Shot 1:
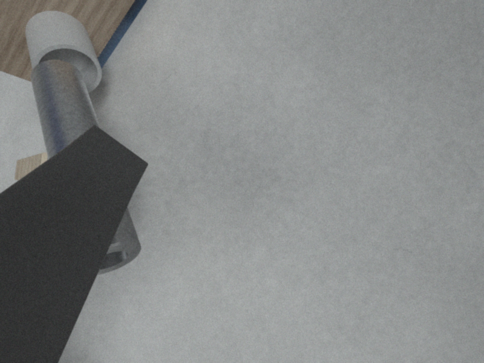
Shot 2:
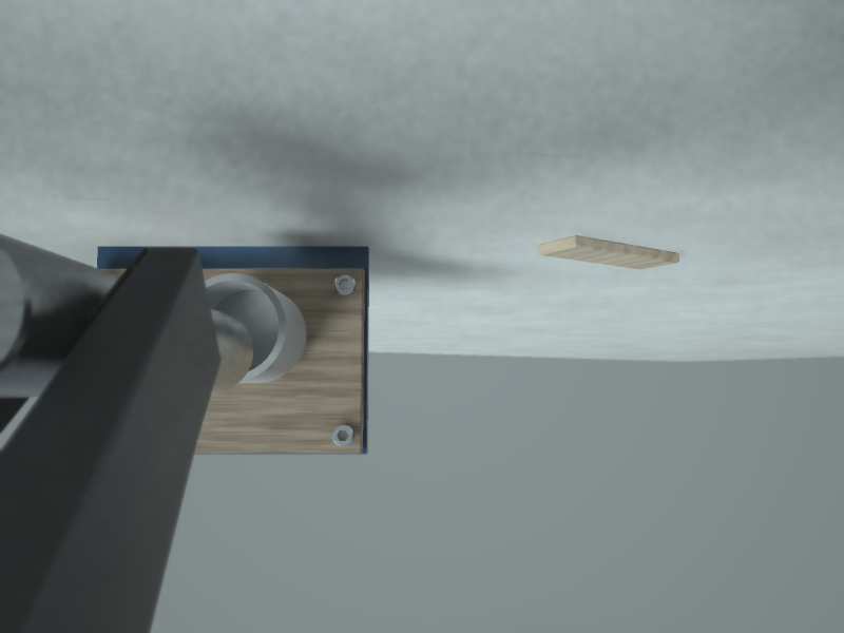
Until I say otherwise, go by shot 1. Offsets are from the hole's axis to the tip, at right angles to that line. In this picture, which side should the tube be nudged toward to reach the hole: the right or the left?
It should be nudged toward the right.
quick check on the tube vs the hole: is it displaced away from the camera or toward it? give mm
toward the camera, 5.0 mm
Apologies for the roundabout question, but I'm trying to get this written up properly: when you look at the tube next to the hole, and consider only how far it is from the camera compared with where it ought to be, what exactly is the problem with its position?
It's too close to the camera
